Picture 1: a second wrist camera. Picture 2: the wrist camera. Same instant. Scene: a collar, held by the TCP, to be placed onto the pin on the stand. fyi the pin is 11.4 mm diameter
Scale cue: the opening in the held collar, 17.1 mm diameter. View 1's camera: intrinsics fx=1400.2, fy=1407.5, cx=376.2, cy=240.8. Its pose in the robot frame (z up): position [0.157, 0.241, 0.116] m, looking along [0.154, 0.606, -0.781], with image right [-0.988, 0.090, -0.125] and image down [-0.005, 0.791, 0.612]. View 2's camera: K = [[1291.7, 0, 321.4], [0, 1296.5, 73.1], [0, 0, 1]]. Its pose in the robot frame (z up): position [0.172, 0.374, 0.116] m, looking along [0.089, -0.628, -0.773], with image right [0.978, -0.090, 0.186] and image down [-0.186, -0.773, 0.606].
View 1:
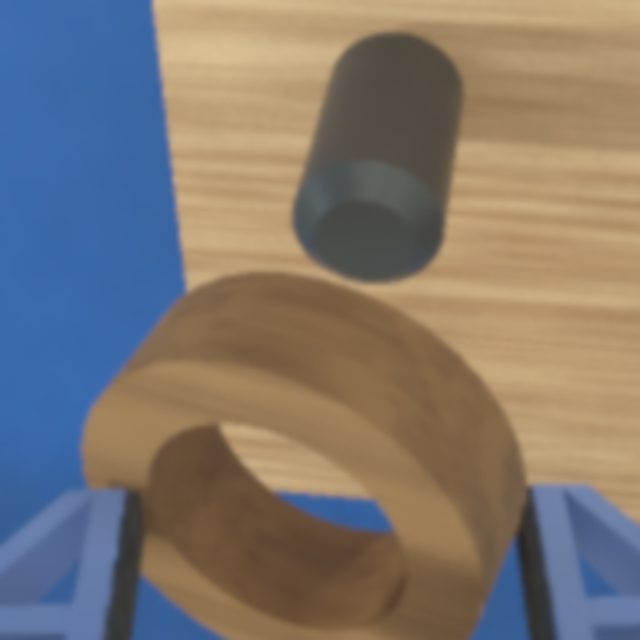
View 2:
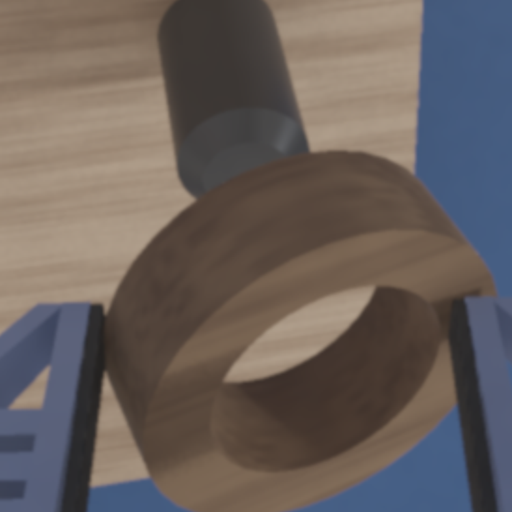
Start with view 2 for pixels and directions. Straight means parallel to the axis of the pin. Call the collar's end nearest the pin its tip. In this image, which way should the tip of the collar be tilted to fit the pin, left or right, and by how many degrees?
Right, 15 degrees

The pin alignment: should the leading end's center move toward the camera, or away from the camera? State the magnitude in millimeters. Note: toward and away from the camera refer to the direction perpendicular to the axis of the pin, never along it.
Away, 3 mm

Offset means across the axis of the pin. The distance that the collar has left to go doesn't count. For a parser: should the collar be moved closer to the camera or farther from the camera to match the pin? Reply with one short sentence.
It should be moved farther from the camera.
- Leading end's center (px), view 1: (331, 434)
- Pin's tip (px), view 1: (364, 241)
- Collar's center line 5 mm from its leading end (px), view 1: (299, 489)
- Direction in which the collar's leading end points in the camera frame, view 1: [0.37, -0.57, 0.73]
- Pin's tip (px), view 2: (247, 176)
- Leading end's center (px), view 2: (277, 295)
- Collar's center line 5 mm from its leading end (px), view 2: (306, 344)
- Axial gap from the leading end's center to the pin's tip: 16 mm
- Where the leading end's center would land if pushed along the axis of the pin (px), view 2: (245, 148)
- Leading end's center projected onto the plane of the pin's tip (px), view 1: (364, 275)
